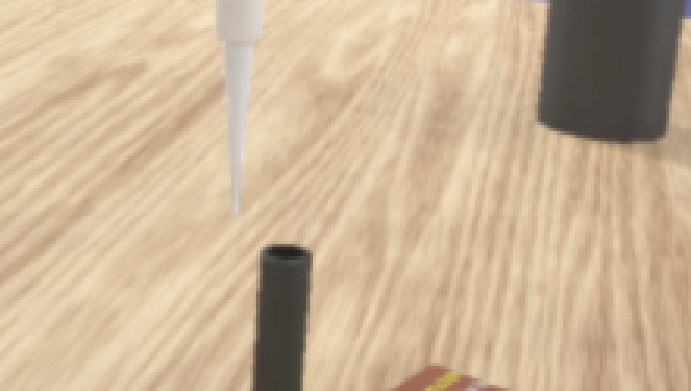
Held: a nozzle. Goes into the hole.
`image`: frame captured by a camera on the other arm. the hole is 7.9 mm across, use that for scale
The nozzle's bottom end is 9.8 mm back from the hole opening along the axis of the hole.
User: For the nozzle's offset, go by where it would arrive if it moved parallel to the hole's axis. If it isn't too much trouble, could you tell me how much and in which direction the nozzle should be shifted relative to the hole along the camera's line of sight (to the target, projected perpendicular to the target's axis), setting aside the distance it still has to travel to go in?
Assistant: 6.4 mm away from the camera
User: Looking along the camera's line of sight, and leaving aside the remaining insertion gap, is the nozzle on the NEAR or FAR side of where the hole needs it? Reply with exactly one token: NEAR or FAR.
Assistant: NEAR
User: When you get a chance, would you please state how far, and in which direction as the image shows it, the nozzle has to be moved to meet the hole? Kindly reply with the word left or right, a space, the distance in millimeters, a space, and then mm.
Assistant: right 10.5 mm
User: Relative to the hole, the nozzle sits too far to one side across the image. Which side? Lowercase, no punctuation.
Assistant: left
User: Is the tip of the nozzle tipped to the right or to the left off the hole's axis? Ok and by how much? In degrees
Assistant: 2.1 degrees right
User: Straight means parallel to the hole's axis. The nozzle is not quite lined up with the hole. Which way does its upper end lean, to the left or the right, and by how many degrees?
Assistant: To the left, 2.1°
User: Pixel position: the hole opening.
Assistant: [286, 252]
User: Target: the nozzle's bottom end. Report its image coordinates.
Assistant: [235, 213]
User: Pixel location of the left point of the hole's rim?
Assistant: [266, 251]
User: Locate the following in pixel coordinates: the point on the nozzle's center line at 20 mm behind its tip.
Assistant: [237, 115]
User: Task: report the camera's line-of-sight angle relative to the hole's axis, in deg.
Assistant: 69.3
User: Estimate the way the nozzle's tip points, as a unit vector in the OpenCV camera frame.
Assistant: [-0.06, 0.94, 0.33]
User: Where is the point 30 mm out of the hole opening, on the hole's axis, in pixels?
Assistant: [296, 108]
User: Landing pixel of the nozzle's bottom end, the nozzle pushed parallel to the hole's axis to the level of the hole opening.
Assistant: [232, 260]
